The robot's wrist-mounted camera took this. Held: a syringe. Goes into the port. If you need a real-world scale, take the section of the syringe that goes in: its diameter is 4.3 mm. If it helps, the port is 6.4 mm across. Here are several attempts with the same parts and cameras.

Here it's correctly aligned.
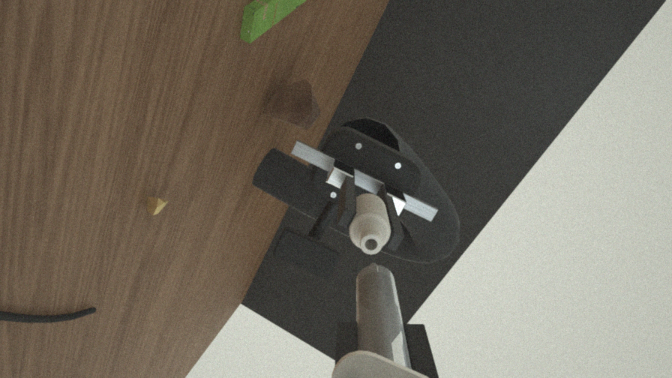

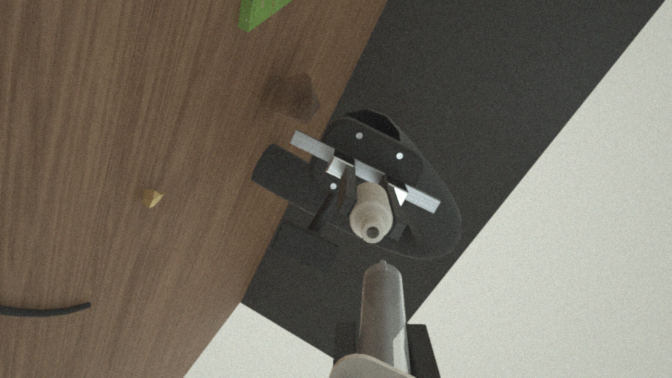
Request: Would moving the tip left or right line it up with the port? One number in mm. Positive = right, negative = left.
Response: -3
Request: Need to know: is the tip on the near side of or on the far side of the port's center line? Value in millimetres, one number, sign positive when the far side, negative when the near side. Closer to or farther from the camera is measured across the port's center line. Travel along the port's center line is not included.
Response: 8
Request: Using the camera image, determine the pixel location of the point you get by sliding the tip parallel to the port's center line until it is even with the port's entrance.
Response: (379, 246)
